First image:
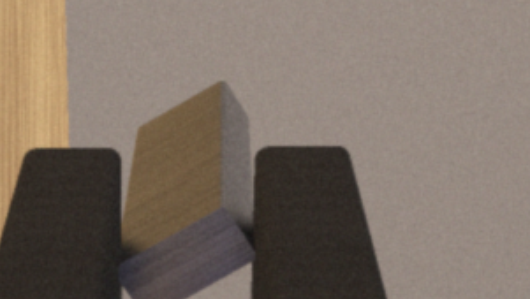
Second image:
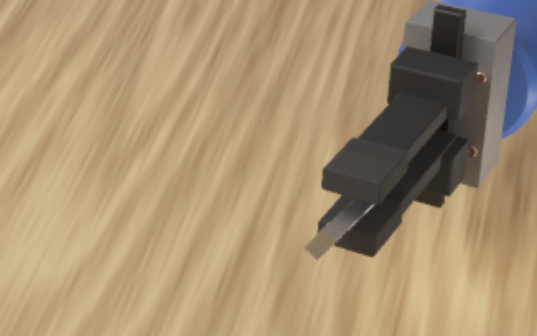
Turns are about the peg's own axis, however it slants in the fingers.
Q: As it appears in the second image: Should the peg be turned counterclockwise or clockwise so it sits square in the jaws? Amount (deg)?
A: counterclockwise, 31.6°
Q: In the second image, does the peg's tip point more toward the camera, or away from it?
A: toward
